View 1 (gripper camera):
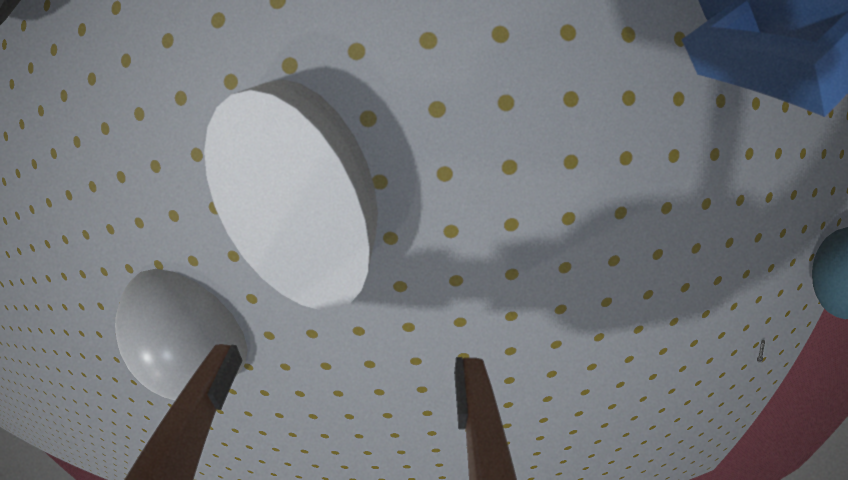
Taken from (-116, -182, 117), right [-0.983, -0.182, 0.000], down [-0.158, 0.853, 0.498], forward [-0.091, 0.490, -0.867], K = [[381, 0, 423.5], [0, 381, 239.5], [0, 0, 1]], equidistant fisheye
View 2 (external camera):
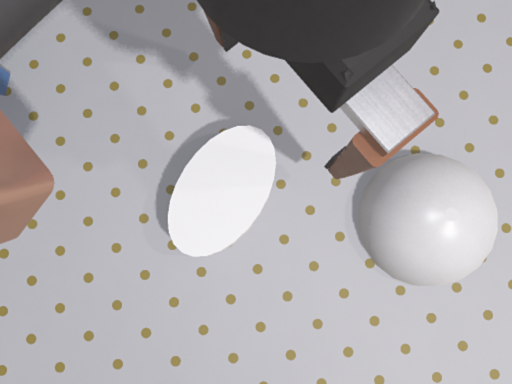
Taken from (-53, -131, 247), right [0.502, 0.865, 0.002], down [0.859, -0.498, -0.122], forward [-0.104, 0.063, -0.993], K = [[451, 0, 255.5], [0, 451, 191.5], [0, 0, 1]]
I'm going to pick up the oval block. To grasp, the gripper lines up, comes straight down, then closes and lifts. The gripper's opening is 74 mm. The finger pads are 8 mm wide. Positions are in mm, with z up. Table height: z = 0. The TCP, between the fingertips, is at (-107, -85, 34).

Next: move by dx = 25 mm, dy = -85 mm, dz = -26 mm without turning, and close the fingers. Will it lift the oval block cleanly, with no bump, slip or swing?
No

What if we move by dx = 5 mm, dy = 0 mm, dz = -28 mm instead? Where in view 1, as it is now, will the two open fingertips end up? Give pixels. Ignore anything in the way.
(252, 300) and (437, 307)

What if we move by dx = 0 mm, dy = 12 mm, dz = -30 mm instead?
(267, 320) and (443, 327)

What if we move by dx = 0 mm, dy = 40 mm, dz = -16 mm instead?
(264, 386) and (430, 396)

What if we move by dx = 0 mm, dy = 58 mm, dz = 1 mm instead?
(259, 435) and (422, 449)
